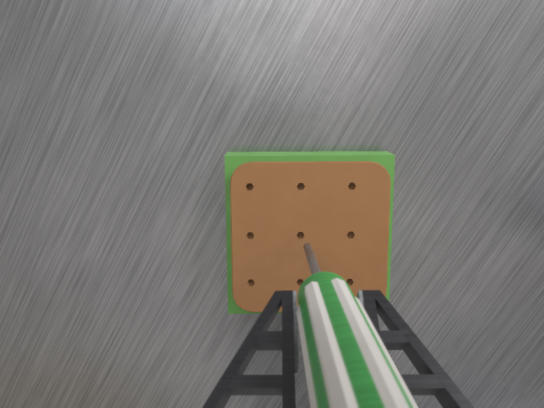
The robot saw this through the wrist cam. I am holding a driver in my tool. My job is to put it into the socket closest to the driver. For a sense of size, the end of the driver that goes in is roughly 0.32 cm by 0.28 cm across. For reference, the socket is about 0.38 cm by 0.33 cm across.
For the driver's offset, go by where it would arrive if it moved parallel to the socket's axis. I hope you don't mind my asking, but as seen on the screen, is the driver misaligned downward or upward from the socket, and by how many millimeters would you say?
Upward, 1.9 mm
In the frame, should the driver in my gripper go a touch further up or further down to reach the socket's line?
down
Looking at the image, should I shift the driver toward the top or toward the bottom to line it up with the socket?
Shift it toward the bottom of the image.
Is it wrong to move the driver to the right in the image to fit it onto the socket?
Yes
